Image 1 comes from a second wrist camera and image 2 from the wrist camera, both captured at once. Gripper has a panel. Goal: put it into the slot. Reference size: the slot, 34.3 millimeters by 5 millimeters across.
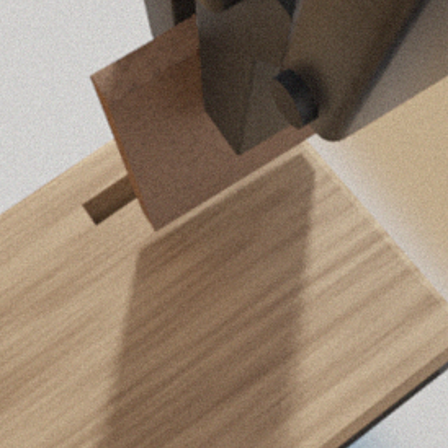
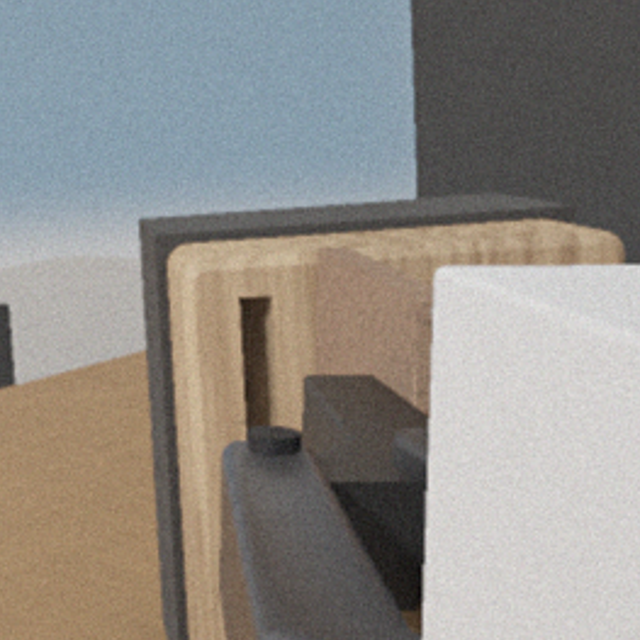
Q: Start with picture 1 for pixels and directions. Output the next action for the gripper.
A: Roll the panel 4° anticlockwise, as seen from its tail end. Move the panel 11.2 mm to the left and 5.0 mm away from the viewer. Then push it straight in.
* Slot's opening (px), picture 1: (167, 161)
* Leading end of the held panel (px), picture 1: (232, 171)
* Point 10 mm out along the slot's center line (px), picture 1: (162, 140)
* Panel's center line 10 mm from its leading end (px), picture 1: (230, 148)
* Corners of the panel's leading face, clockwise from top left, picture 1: (142, 211), (305, 112), (320, 131), (155, 232)
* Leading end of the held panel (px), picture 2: (330, 361)
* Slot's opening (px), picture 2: (260, 407)
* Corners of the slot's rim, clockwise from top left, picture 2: (238, 297), (271, 295), (282, 516), (249, 518)
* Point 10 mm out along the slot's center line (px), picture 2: (273, 424)
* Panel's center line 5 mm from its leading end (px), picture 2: (338, 368)
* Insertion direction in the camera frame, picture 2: [0.03, -0.12, 0.99]
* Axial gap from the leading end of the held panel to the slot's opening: 4.1 mm
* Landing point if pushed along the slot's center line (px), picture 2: (323, 356)
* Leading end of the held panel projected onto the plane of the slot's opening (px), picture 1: (232, 179)
